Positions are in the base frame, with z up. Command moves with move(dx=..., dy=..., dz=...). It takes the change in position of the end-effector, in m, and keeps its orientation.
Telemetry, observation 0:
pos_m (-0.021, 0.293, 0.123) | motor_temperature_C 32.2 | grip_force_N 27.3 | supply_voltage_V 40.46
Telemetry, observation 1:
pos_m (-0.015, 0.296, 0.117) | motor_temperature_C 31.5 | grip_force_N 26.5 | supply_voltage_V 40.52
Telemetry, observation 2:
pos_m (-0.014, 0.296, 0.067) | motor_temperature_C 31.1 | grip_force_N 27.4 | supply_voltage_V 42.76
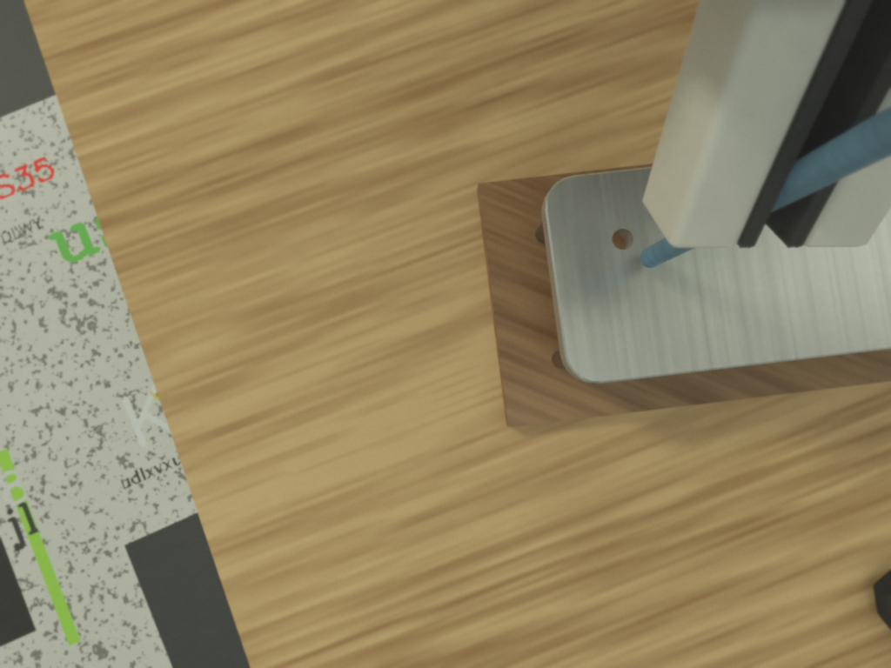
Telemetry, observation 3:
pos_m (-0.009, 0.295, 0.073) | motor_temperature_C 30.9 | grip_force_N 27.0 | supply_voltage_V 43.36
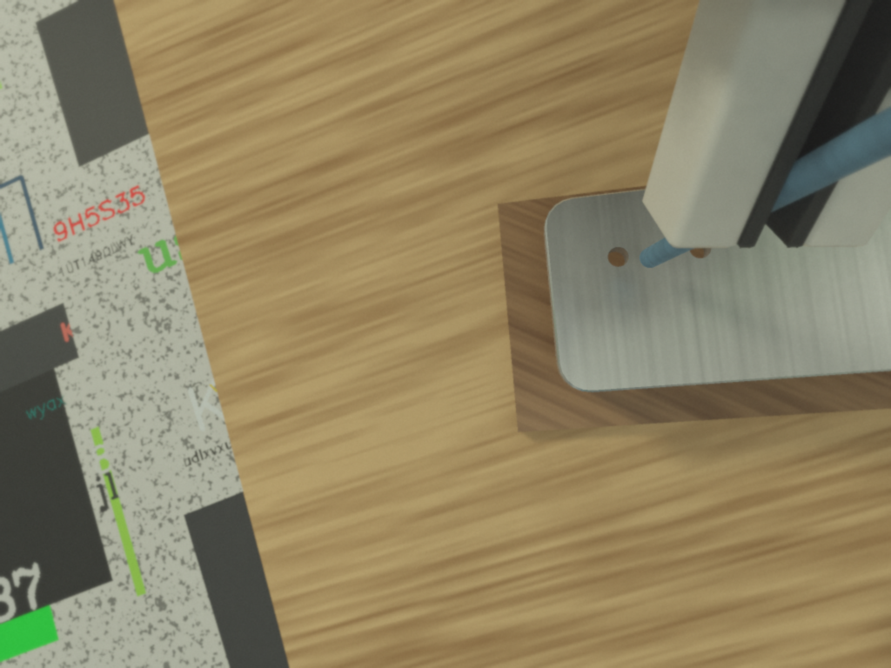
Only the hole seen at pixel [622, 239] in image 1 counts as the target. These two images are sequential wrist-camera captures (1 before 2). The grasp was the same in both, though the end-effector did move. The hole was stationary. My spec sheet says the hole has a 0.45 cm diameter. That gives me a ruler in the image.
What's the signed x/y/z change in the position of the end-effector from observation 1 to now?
(0.006, -0.001, -0.044)
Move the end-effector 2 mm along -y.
move(dx=0.000, dy=-0.002, dz=0.000)
